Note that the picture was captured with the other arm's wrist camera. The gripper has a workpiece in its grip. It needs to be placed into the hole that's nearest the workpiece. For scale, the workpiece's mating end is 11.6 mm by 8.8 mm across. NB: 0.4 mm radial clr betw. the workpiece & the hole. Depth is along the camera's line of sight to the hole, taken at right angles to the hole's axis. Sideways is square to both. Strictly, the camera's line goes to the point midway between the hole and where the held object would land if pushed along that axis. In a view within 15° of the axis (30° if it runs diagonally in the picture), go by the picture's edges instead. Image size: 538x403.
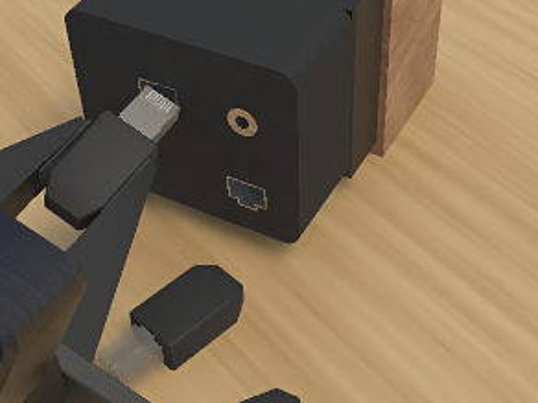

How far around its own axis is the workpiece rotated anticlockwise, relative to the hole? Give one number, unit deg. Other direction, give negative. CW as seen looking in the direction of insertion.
-21
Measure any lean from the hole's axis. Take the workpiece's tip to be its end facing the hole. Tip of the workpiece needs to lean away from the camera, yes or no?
Yes
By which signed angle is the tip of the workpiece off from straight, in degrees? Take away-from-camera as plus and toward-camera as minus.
-10°
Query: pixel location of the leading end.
(162, 101)
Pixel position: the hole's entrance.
(158, 94)
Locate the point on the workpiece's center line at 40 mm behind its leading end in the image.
(75, 198)
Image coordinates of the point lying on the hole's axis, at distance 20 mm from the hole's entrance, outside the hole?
(119, 135)
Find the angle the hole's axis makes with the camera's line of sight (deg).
52°
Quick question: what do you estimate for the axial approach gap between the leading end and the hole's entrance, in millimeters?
2.1 mm
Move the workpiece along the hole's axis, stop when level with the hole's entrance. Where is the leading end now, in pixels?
(166, 97)
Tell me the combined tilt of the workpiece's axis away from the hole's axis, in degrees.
10°
